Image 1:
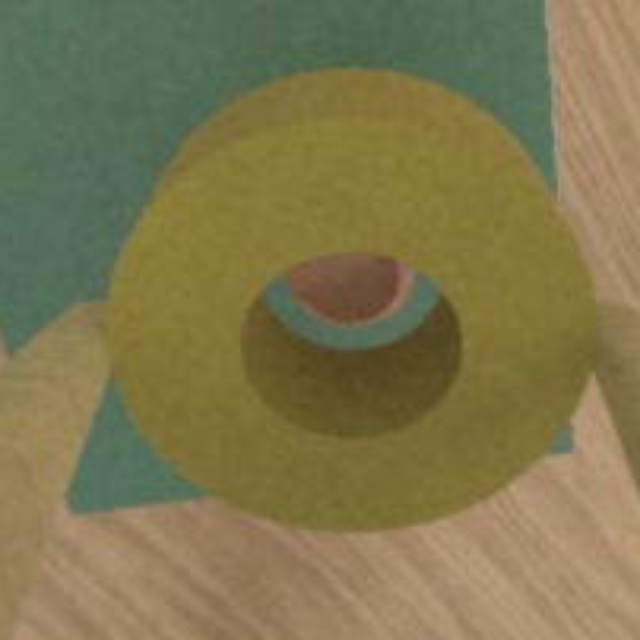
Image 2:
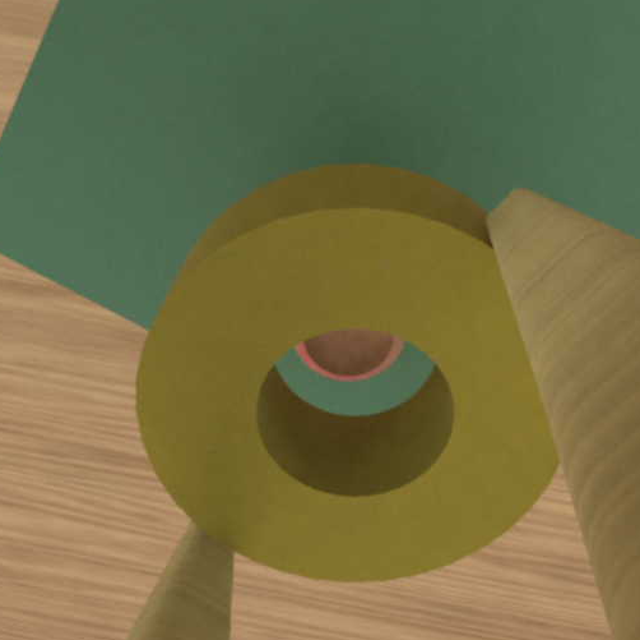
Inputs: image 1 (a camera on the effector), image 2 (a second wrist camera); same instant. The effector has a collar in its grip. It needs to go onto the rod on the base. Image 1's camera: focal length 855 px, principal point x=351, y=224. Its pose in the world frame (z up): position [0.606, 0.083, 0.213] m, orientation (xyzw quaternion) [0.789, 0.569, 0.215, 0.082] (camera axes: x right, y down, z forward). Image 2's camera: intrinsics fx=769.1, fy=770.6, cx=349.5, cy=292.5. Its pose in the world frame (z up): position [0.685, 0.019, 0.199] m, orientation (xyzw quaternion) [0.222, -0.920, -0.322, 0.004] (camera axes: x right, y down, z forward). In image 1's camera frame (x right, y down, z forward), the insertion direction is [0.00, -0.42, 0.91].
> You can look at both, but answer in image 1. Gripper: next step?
It's lined up and straight, so push it straight on.
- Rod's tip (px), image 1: x=349, y=279
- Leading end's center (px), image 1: x=351, y=270
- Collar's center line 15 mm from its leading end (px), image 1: x=351, y=327
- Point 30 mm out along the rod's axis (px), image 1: x=349, y=412
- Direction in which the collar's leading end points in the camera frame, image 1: [0.00, -0.42, 0.91]
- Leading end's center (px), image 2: x=355, y=344
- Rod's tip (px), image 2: x=348, y=337
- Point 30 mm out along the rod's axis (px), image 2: x=346, y=453
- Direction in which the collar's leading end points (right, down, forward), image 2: [0.00, -0.41, 0.91]
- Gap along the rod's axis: 0 mm
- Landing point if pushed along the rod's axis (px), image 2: x=355, y=344
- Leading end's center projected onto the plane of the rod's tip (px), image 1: x=351, y=269
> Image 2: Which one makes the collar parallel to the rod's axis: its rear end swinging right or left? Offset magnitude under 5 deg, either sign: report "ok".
ok
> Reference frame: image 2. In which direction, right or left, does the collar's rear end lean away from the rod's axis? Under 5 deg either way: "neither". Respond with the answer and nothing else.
neither
